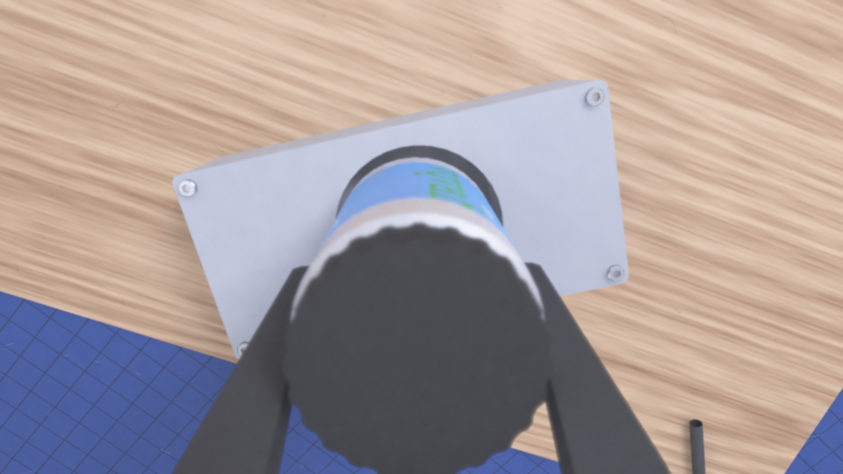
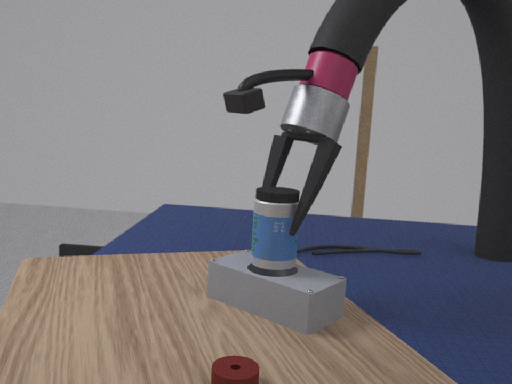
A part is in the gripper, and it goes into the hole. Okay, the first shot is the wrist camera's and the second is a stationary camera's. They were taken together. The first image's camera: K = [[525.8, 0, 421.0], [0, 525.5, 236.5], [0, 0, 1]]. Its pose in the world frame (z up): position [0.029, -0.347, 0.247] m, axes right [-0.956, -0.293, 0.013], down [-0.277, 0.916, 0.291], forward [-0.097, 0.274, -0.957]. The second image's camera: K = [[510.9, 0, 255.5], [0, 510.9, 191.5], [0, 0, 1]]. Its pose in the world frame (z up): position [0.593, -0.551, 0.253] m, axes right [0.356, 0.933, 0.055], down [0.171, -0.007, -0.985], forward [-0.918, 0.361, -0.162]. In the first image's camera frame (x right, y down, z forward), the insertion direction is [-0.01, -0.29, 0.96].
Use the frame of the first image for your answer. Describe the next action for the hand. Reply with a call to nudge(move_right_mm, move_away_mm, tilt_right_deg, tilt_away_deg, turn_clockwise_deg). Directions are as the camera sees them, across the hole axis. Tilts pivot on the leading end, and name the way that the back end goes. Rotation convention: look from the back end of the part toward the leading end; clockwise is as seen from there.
nudge(1.2, 0.6, 0, 0, 0)
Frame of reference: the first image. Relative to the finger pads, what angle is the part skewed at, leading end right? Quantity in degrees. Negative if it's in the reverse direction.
0
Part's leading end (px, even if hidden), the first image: [416, 233]
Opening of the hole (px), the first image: [419, 229]
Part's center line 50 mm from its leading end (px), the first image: [417, 282]
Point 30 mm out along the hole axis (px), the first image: [420, 254]
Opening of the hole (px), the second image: [272, 268]
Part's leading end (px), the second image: [273, 264]
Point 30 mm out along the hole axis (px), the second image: [274, 246]
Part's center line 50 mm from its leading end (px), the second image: [275, 226]
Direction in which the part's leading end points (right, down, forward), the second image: [-0.06, 0.99, 0.16]
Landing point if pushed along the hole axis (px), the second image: [272, 268]
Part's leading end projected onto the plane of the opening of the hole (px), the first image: [416, 228]
